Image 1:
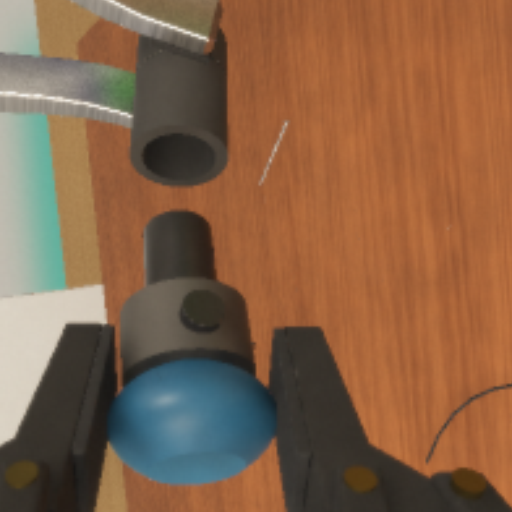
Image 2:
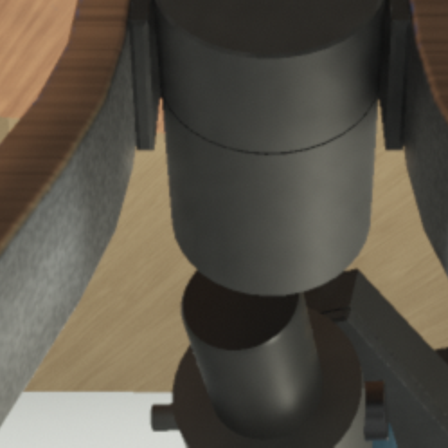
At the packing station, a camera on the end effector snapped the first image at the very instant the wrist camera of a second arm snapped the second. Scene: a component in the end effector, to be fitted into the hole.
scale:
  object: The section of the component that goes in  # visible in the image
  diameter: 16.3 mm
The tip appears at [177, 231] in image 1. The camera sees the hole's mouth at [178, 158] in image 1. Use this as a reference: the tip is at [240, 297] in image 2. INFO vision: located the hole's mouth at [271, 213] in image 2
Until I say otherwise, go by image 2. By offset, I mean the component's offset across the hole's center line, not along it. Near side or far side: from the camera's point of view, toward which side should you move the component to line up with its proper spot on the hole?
Near side
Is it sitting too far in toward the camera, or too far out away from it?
Too far out away from it
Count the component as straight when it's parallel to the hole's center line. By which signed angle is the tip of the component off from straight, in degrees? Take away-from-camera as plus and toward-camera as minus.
-3°
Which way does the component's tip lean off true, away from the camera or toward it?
Toward
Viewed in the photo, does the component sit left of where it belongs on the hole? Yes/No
Yes
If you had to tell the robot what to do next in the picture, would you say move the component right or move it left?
I'd say move it right.
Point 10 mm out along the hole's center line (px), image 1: [177, 191]
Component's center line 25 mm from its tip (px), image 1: [184, 321]
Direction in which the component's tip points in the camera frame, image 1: [-0.08, -0.82, 0.56]
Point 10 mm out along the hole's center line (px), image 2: [271, 264]
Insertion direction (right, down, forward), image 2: [-0.01, -0.75, -0.66]
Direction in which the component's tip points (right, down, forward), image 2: [-0.15, -0.70, -0.70]
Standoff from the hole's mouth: 18 mm
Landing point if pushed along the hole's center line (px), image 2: [237, 206]
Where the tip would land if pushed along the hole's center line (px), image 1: [179, 168]
